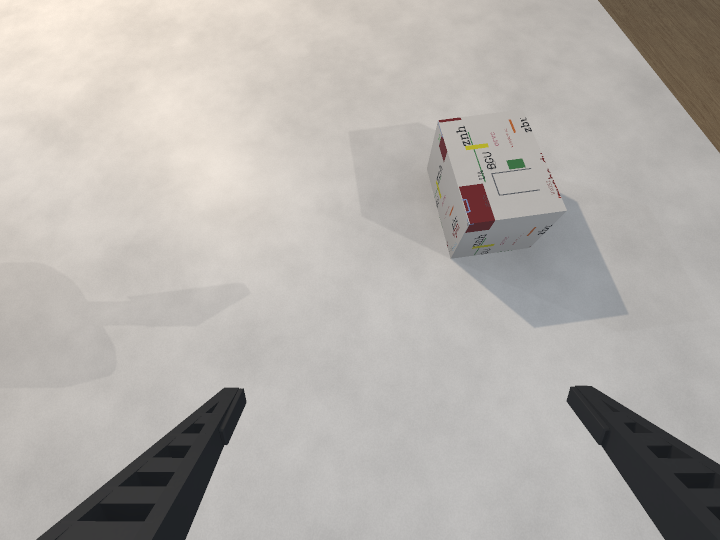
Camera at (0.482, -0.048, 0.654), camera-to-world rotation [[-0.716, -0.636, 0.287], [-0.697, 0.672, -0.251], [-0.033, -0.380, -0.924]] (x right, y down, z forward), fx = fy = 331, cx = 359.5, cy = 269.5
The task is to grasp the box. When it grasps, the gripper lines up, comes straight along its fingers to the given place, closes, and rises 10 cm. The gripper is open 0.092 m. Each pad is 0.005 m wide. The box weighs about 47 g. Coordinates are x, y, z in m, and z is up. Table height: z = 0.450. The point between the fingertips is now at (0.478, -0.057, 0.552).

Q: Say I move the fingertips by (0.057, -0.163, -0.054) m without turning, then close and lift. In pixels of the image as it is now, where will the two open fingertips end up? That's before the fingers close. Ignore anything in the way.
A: (426, 125) and (578, 121)

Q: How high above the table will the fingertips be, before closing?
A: 0.048 m

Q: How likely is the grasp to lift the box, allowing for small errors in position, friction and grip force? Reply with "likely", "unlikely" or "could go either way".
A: unlikely

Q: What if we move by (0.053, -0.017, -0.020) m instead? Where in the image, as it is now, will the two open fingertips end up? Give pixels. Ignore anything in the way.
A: (215, 265) and (444, 262)

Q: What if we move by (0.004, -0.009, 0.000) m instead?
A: (258, 362) and (569, 360)

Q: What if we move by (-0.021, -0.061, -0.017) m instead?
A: (427, 311) and (686, 308)

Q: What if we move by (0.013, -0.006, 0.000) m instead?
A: (234, 347) and (539, 344)

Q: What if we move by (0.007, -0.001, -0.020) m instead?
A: (254, 379) and (518, 377)

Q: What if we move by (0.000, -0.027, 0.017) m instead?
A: (303, 314) and (660, 310)

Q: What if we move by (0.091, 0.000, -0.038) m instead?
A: (156, 255) and (349, 252)

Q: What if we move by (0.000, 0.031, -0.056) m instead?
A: (235, 454) and (454, 454)
